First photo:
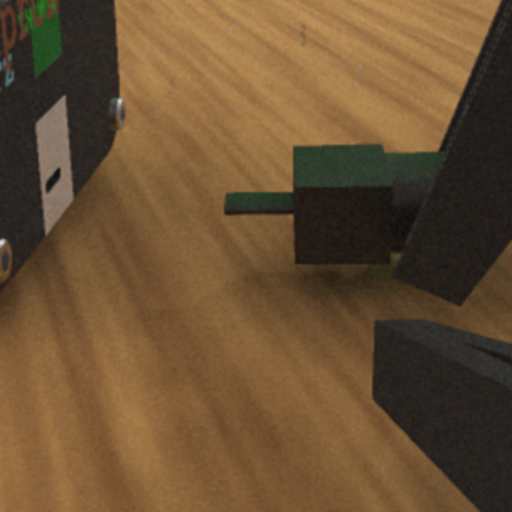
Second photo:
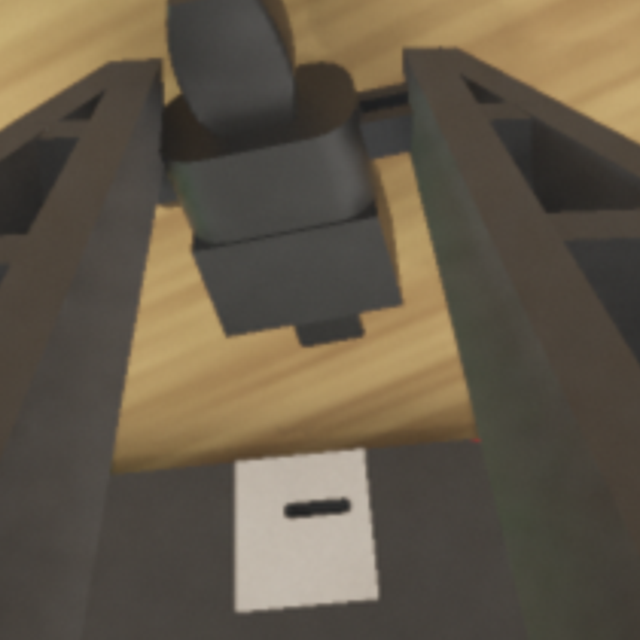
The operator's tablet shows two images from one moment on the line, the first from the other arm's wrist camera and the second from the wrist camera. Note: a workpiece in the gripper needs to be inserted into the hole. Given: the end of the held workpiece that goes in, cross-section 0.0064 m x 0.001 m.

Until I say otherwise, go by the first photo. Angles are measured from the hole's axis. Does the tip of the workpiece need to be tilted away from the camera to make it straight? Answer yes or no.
yes
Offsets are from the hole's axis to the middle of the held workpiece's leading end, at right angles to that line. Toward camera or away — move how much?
3.2 mm away from the camera.
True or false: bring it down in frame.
False
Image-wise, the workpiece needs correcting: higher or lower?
Higher
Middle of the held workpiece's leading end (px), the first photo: (224, 203)
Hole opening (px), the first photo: (53, 180)
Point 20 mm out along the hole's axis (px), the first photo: (193, 183)
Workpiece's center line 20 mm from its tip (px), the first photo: (387, 201)
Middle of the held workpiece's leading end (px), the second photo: (332, 338)
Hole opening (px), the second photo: (317, 508)
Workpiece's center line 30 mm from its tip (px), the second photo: (252, 104)
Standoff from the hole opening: 0.0248 m
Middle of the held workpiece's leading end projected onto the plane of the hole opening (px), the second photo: (354, 494)
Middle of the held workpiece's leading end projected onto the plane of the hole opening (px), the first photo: (45, 197)
